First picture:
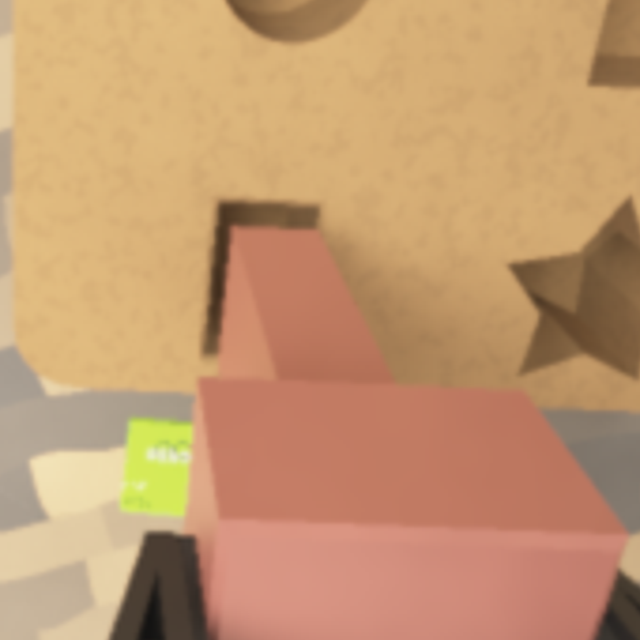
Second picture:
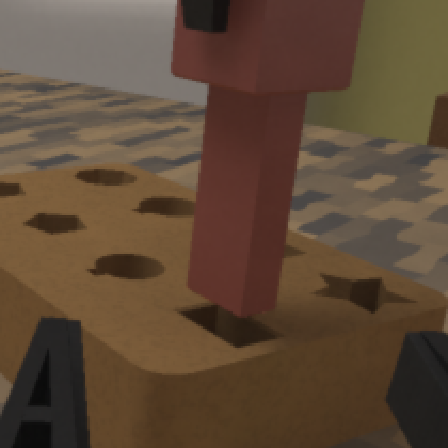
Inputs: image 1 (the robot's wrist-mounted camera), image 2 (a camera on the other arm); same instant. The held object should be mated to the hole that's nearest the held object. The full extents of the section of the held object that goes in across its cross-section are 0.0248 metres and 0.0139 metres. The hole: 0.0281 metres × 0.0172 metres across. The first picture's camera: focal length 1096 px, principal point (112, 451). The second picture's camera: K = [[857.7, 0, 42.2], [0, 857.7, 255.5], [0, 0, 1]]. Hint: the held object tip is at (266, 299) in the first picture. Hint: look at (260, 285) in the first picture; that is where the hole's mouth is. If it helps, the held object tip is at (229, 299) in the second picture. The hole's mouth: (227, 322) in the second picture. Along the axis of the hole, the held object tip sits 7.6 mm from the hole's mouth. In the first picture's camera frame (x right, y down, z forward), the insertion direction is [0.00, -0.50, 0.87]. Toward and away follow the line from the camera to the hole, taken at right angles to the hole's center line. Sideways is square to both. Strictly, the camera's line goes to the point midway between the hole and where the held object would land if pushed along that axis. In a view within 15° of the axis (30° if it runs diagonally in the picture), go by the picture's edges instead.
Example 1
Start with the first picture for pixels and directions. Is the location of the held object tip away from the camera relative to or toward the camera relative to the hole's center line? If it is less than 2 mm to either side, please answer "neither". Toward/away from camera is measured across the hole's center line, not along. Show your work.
The first picture: tip at (266, 299), hole at (260, 285)
The second picture: tip at (229, 299), hole at (227, 322)
Let g be the gap along the axis, d the offset away from the first picture's camera, and s the offset to the right in the first picture
s ≈ 0.2 mm
In the first picture it looks 2.6 mm out along the axis: 0.38 g + 0.93 d = 2.6
In the second picture it looks 7.0 mm out along the axis: 0.91 g - 0.16 d + 0.37 s = 7.0
Solving: g = 7.6 mm, d = -0.3 mm
Answer: neither

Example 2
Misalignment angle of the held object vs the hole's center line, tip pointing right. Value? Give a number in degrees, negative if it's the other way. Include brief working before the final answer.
Tip at (266, 299)
50 mm back along its center line: (313, 447)
If it were straight, that would be at (313, 447)
The difference has a component of 0.3 px right
At about 8.02 px/mm, that's 0.3 / 8.02 = 0.0 mm
Its back end leans asin(0.0 / 50) = 0° that way
Answer: 0
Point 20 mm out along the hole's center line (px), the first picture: (275, 331)
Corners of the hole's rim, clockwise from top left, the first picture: (218, 202), (321, 207), (299, 361), (203, 357)
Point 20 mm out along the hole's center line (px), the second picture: (235, 262)
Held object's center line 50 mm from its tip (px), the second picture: (250, 139)
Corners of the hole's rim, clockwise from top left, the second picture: (176, 310), (218, 301), (280, 335), (237, 346)
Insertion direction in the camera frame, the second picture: [-0.04, 0.94, 0.35]
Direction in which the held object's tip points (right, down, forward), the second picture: [-0.04, 0.94, 0.35]
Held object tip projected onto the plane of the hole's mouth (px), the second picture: (226, 322)
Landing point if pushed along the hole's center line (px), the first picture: (260, 283)
